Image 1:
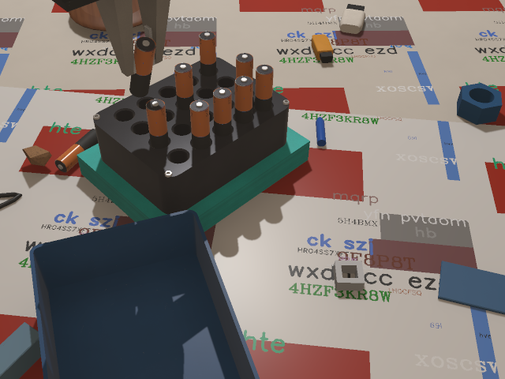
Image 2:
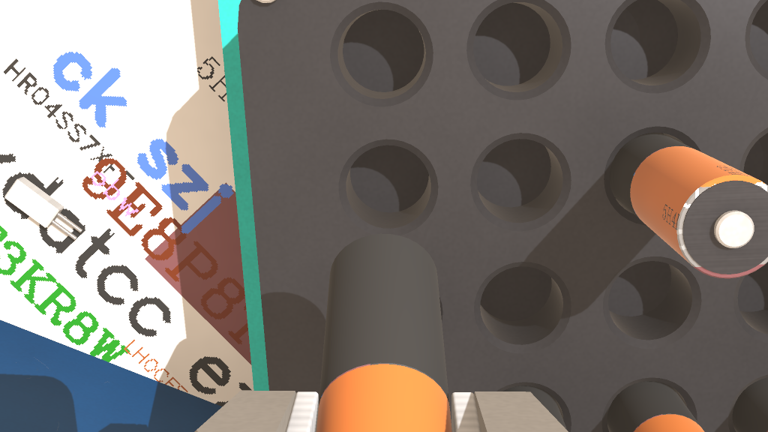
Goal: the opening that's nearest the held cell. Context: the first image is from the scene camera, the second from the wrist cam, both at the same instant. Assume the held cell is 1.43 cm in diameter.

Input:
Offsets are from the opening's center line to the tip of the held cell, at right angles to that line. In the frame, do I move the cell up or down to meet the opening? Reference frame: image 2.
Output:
up
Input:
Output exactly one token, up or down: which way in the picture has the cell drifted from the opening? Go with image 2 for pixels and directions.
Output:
down
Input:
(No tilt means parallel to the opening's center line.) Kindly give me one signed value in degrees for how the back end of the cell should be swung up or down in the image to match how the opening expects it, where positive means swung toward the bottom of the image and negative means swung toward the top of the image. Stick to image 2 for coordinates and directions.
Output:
-18°
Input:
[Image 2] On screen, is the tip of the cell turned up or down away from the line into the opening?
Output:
up
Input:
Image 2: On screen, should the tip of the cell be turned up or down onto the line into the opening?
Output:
down
